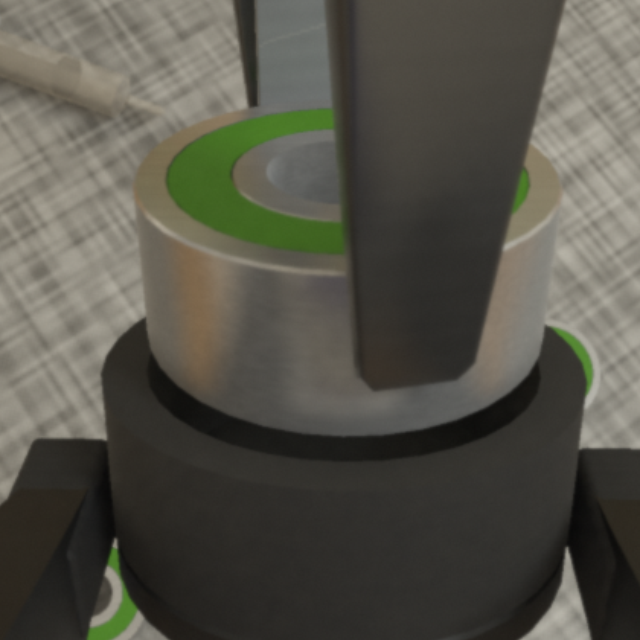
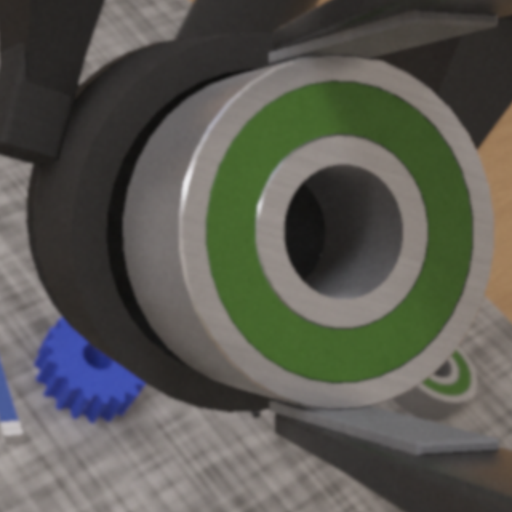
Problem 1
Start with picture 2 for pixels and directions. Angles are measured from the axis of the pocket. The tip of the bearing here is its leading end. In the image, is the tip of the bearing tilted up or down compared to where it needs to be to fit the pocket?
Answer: down
